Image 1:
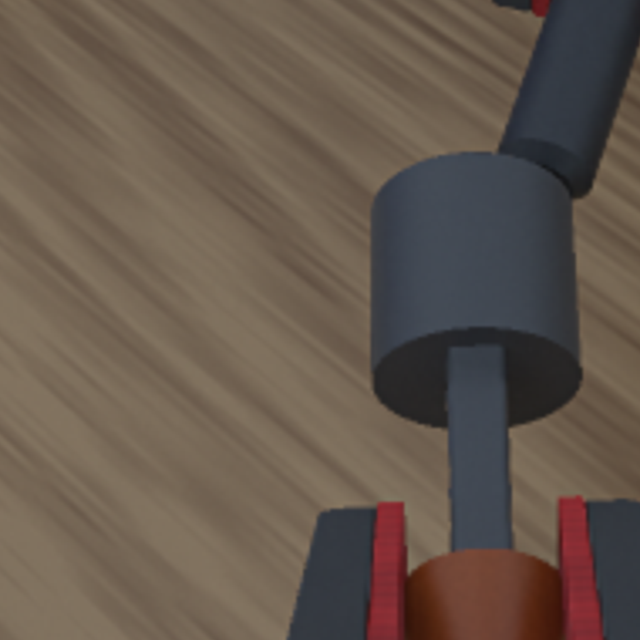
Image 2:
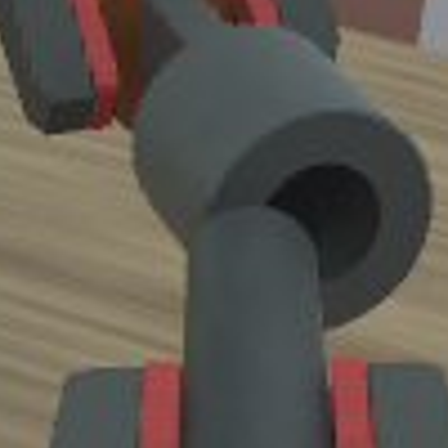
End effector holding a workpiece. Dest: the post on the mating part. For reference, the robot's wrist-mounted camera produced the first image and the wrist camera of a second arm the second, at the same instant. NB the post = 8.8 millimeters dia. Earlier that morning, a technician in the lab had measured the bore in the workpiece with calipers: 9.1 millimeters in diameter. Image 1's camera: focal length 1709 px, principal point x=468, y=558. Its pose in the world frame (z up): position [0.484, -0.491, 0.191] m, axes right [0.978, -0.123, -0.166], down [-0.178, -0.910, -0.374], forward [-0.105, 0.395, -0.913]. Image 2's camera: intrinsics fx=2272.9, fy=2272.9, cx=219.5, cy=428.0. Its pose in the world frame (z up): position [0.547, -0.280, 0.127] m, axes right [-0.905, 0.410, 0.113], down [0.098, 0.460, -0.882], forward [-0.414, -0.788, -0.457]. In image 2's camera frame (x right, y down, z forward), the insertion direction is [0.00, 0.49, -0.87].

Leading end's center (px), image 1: x=471, y=211
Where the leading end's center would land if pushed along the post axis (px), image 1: x=486, y=169
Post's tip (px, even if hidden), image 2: x=251, y=257
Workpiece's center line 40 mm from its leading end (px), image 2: x=149, y=29
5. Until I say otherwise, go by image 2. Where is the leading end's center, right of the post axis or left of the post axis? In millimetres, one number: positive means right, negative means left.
5
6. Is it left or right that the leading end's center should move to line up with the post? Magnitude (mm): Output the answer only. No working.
Left, 5 mm
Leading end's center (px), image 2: x=319, y=224
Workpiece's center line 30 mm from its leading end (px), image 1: x=481, y=532
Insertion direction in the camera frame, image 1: [0.30, -0.89, 0.34]
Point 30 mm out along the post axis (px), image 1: x=433, y=490
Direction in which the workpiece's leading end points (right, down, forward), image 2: [0.32, 0.48, -0.82]
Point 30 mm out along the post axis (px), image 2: x=248, y=97
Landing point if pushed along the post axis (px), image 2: x=322, y=251
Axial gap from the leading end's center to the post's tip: 4 mm
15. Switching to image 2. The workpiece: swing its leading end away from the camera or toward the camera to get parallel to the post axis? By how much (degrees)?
Toward, 2.6°
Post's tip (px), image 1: x=539, y=184
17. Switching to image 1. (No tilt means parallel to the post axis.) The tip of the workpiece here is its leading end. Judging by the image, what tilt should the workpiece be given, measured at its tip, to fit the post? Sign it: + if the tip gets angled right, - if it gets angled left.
18.0°
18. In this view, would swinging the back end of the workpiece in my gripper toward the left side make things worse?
No
